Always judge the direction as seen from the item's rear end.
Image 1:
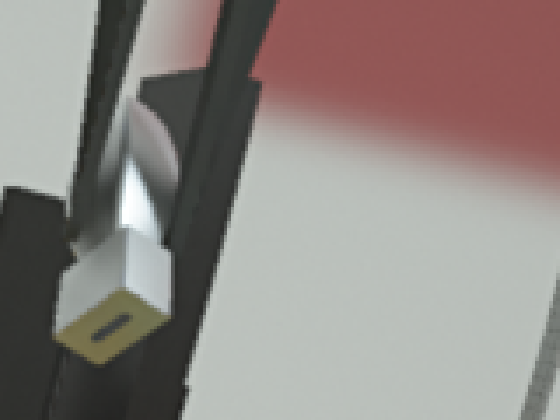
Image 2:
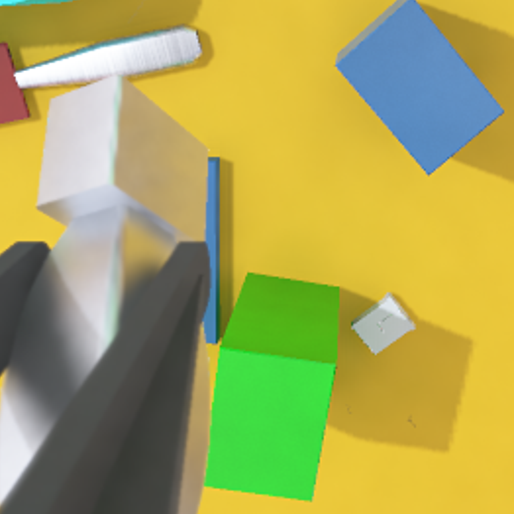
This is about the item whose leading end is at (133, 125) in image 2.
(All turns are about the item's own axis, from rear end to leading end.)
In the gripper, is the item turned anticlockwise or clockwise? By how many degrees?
25 deg anticlockwise
